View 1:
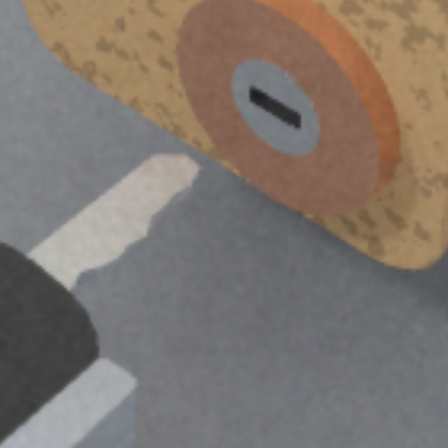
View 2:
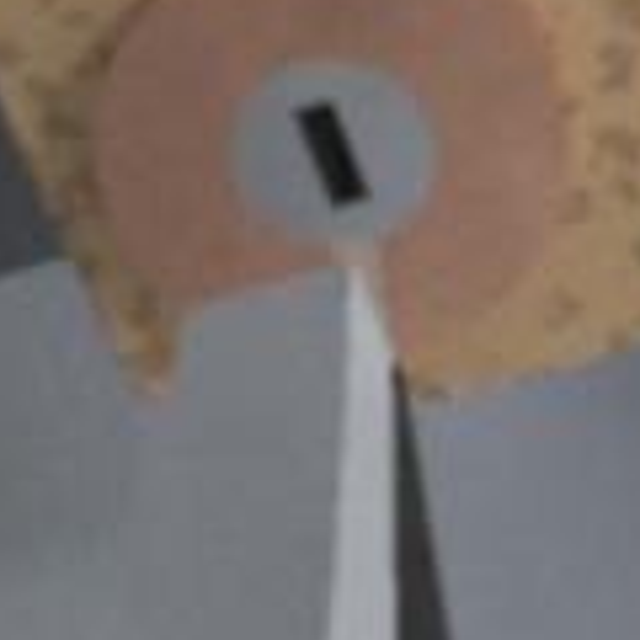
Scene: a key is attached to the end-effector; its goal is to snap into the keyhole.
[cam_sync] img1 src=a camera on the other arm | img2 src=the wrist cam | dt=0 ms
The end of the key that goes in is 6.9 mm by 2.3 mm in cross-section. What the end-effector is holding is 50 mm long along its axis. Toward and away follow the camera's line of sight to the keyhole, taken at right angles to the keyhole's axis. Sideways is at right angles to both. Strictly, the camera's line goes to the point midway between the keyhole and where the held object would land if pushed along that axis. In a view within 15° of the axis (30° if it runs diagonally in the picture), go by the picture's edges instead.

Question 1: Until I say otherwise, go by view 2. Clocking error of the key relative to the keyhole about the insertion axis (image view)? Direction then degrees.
CW 11 deg
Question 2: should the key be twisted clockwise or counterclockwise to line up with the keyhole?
counterclockwise
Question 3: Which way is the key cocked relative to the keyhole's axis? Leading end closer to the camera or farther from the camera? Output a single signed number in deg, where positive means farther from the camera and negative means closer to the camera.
1
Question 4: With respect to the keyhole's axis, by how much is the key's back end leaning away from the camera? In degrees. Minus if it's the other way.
-1
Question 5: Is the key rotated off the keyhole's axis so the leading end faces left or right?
left
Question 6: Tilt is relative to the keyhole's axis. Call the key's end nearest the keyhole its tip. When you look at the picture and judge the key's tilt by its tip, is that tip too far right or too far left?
The tip is too far left.
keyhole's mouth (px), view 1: (275, 107)
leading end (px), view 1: (190, 167)
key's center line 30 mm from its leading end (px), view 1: (11, 312)
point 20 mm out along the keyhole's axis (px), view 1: (163, 207)
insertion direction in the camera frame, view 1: [0.63, -0.43, 0.65]
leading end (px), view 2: (358, 265)
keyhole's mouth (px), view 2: (332, 154)
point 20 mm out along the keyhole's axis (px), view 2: (309, 317)
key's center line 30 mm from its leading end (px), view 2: (404, 575)
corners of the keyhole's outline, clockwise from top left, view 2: (291, 110), (332, 98), (372, 198), (331, 209)
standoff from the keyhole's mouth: 15.4 mm
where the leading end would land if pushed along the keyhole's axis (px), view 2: (371, 144)
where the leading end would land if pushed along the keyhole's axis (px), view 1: (276, 92)
